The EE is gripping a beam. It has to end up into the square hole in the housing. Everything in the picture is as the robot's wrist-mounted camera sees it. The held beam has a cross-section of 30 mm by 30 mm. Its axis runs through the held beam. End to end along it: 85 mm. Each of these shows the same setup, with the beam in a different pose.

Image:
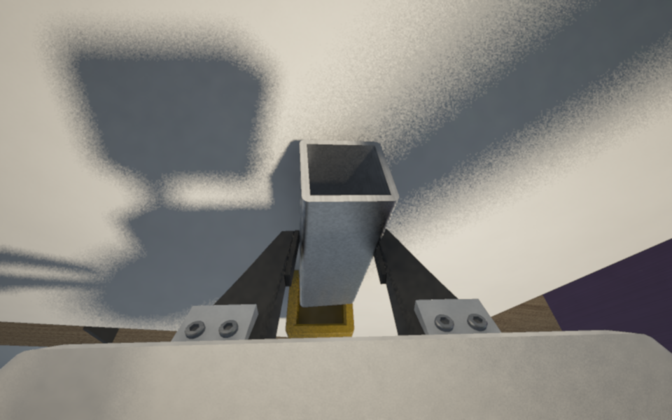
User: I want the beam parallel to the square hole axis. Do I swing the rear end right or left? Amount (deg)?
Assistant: 4° left
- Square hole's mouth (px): (320, 299)
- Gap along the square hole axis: 29 mm

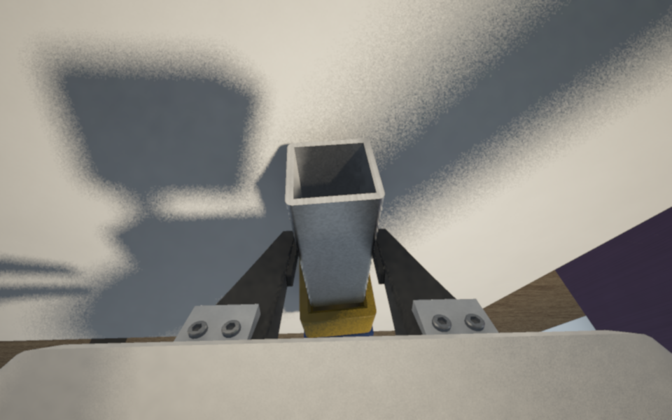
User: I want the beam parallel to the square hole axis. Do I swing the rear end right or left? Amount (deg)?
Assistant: 0°
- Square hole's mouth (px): (335, 282)
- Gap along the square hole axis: 5 mm

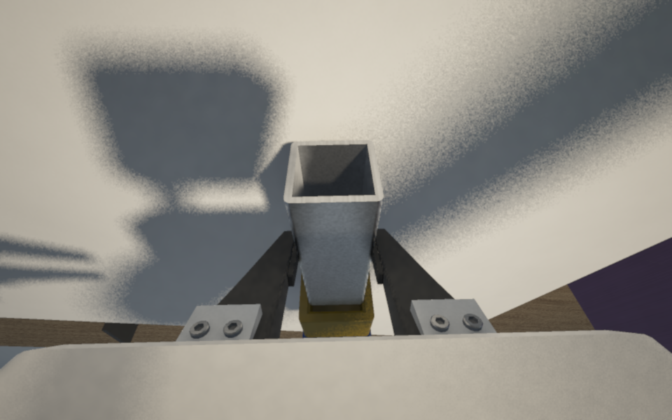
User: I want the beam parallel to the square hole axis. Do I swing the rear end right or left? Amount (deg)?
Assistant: 0°
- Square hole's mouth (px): (335, 284)
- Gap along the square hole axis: 8 mm

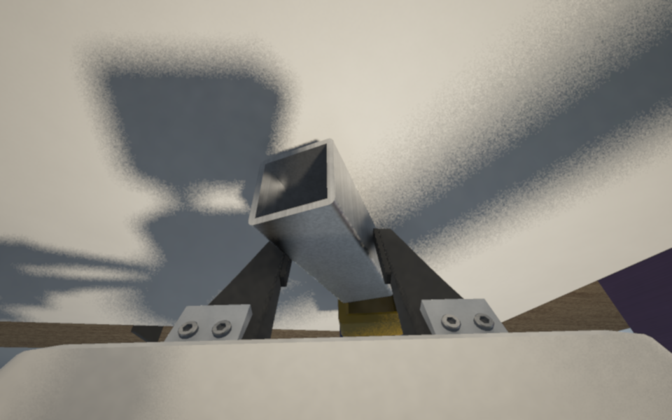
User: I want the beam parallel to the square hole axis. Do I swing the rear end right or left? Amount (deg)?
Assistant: 17° right
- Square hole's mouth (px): (371, 287)
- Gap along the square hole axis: 20 mm

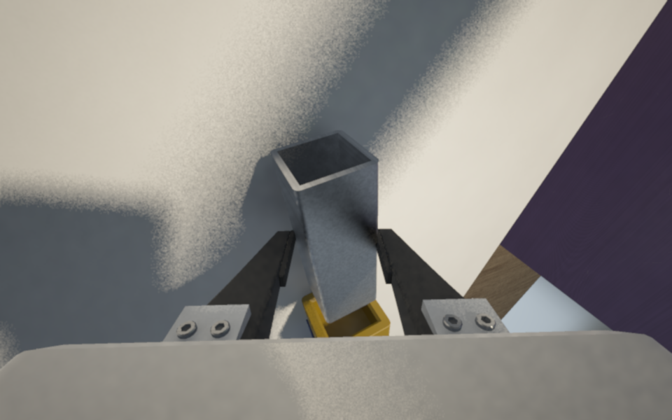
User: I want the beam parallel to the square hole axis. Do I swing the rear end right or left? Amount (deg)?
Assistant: 0°
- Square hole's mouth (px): (343, 310)
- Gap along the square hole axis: 24 mm
